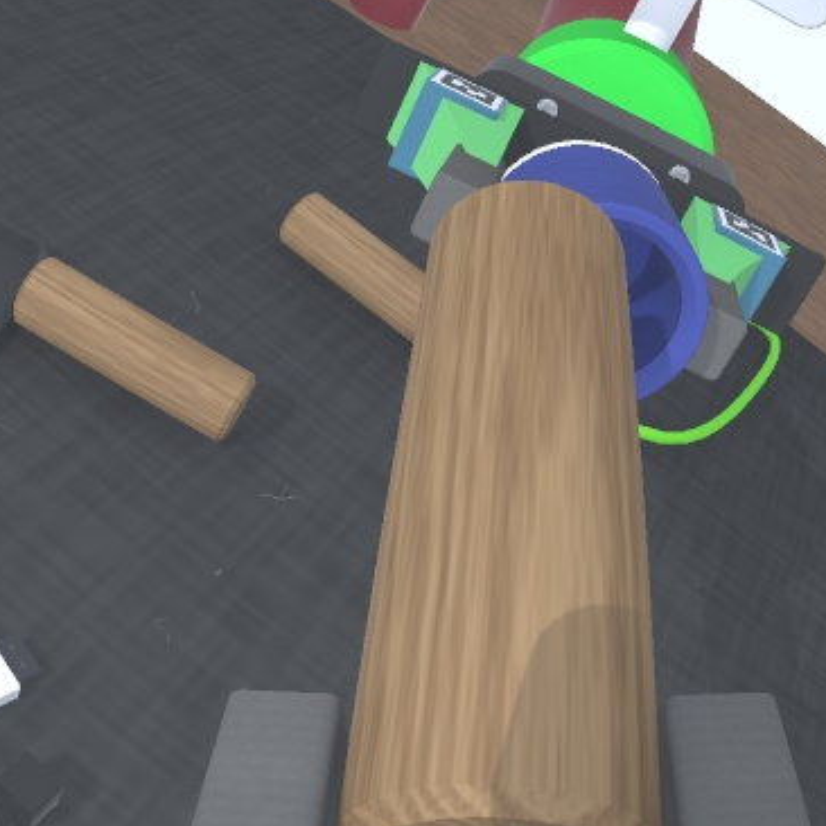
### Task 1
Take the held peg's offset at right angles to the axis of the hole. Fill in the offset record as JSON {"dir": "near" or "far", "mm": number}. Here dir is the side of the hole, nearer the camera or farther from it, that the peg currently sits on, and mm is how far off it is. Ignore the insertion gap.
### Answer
{"dir": "near", "mm": 17}
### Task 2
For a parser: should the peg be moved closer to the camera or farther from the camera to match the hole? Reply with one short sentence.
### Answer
It should be moved farther from the camera.
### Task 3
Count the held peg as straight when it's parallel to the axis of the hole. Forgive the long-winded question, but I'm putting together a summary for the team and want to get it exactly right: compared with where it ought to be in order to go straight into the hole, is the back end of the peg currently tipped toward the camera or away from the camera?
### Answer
Away
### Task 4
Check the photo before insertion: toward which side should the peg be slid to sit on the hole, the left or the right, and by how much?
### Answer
The right, 9 mm
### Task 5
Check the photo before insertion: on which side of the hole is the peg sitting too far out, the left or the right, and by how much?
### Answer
The left, 9 mm
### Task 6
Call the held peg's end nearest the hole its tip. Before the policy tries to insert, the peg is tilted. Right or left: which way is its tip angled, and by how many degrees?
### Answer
Right, 7 degrees
